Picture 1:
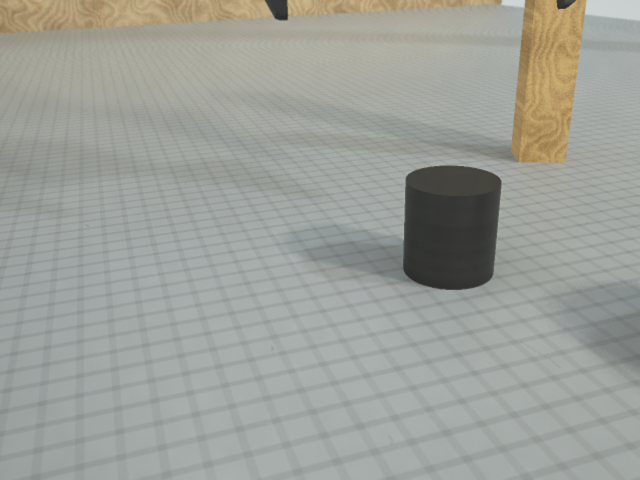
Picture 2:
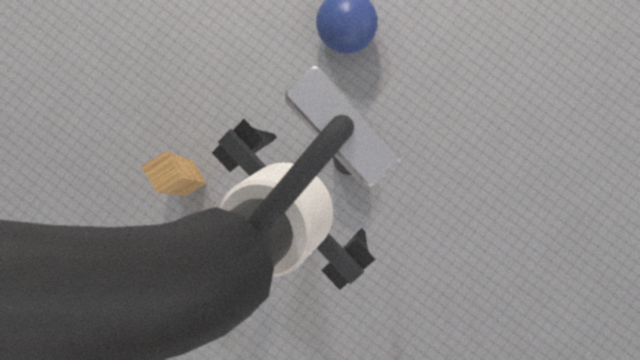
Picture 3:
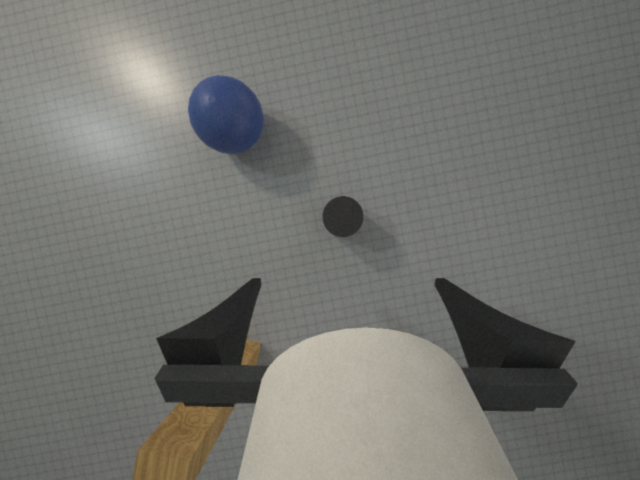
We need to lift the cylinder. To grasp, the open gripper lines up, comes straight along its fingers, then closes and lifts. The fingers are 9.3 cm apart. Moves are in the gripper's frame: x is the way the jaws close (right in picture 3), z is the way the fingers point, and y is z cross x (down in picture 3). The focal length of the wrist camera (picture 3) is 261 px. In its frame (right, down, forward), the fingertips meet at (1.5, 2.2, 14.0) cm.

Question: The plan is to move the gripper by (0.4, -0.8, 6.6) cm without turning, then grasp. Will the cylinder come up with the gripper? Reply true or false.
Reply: true

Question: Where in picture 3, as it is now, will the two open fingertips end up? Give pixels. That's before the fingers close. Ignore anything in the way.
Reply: (285, 220) and (410, 220)

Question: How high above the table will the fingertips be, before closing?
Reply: 2.1 cm

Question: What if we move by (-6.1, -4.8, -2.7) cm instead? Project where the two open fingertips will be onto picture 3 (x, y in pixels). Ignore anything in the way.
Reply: (68, 218) and (316, 216)

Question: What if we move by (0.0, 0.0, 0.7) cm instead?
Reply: (263, 274) and (430, 273)

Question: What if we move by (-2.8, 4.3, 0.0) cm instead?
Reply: (224, 338) and (375, 339)

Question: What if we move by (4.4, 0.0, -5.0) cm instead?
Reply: (350, 361) and (612, 363)

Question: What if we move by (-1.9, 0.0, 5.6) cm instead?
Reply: (252, 236) and (379, 235)

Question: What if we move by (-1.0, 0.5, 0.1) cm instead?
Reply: (244, 287) and (414, 287)
